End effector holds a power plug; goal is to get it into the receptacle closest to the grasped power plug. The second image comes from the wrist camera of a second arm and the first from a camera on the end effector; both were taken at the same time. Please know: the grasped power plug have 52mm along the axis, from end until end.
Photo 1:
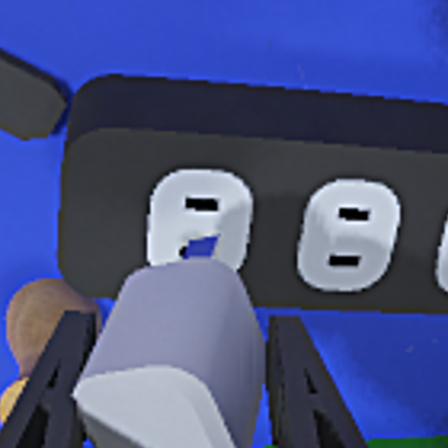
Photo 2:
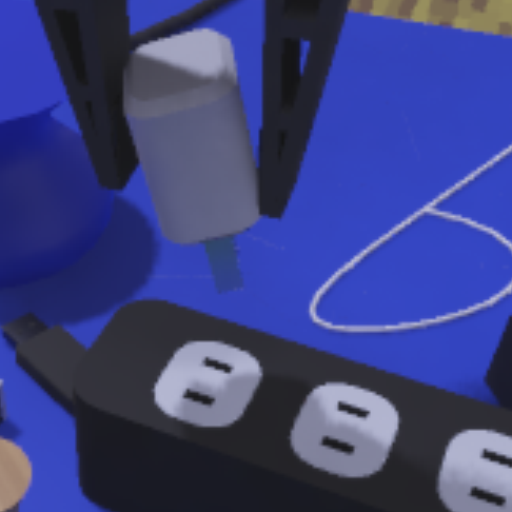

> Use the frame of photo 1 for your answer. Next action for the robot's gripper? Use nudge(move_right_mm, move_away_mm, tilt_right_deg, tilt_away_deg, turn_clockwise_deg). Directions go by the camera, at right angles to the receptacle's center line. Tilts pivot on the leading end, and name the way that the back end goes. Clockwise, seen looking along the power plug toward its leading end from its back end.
nudge(-2.1, 6.7, 16, -1, 26)

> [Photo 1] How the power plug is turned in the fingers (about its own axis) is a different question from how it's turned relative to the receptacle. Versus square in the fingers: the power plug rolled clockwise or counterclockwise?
Counterclockwise

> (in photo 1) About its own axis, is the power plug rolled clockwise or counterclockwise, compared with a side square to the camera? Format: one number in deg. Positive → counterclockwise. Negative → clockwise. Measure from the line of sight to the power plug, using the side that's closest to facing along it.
35
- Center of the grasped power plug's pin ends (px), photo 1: [216, 266]
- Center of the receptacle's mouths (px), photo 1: [199, 229]
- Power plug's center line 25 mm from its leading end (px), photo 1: [191, 342]
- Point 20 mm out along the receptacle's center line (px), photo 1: [207, 272]
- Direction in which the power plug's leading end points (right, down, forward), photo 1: [0.23, -0.49, 0.84]
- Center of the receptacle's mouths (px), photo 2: [208, 381]
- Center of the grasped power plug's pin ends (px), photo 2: [228, 272]
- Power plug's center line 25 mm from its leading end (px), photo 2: [205, 182]
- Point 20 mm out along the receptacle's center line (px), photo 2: [213, 322]
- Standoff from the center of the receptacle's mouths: 30.0 mm
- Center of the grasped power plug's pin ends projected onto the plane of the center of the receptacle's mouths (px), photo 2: [219, 363]
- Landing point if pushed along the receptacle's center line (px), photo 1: [203, 201]
